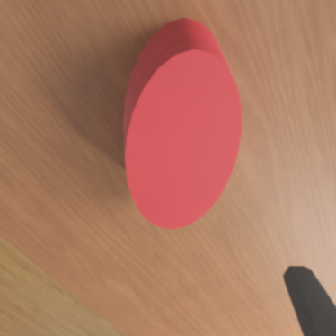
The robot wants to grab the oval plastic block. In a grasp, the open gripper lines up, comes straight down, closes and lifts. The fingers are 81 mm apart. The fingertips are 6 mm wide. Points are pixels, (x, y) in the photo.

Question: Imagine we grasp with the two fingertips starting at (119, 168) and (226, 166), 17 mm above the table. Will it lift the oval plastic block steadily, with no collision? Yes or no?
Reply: Yes
